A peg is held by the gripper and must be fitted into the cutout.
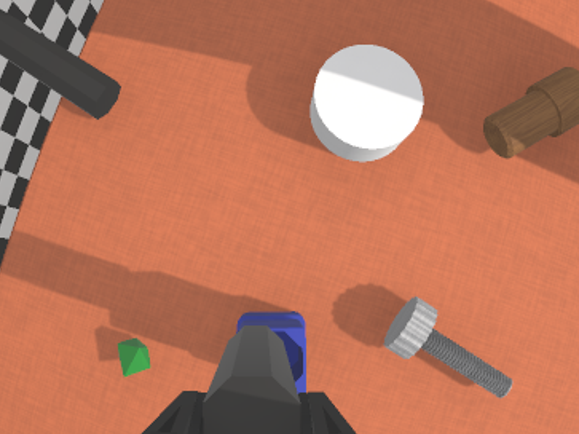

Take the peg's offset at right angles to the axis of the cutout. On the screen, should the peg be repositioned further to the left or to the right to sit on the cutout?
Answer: It should be repositioned further to the right.
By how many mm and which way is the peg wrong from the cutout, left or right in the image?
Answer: 6.1 mm left
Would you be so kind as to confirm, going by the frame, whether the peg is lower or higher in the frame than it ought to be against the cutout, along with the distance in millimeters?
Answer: Higher, 4.1 mm
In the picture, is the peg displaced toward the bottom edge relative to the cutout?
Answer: No
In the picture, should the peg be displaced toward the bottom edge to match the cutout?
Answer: Yes
